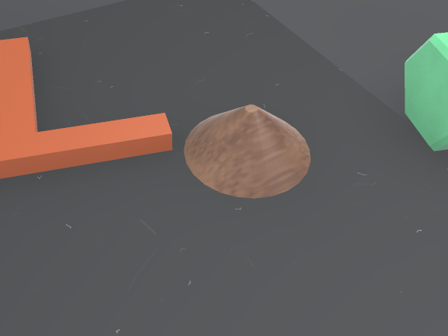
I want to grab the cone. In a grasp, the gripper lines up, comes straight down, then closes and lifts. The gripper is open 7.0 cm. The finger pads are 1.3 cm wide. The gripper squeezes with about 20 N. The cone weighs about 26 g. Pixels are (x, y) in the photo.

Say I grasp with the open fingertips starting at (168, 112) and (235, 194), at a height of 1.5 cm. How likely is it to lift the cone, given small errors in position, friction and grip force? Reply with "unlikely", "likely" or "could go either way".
unlikely
